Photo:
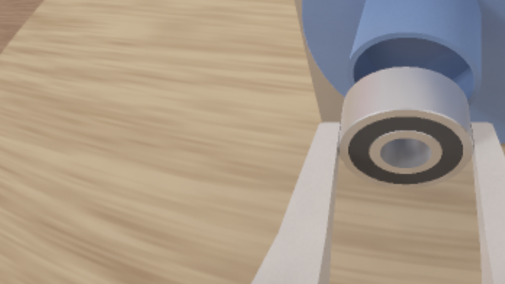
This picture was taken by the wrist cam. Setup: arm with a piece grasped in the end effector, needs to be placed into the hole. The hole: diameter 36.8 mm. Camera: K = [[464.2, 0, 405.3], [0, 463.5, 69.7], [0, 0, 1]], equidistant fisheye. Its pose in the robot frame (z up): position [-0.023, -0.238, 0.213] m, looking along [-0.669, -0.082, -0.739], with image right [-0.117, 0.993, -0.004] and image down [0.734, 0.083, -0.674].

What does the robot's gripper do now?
Swing the piece's tail end 6° left and 5° away from the camera, pivoting on its leading end. Move the piece 1 mm right and 2 mm towards the camera. Then push it straight in.
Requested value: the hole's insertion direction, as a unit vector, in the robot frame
[-1.00, 0.00, 0.00]
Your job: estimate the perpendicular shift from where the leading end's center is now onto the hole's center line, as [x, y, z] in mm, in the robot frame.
[0.0, 1.1, 1.9]
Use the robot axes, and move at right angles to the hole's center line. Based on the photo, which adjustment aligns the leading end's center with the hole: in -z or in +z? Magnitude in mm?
+z, 2 mm
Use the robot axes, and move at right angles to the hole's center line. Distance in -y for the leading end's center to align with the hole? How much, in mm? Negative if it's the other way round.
-1
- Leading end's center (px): (405, 112)
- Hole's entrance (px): (413, 81)
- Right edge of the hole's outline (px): (473, 90)
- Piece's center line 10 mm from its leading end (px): (405, 139)
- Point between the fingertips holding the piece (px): (405, 126)
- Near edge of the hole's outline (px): (419, 38)
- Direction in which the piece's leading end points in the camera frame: [0.00, -0.69, 0.73]
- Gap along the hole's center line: 10 mm
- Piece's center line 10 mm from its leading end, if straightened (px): (401, 141)
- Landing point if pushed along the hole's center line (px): (409, 85)
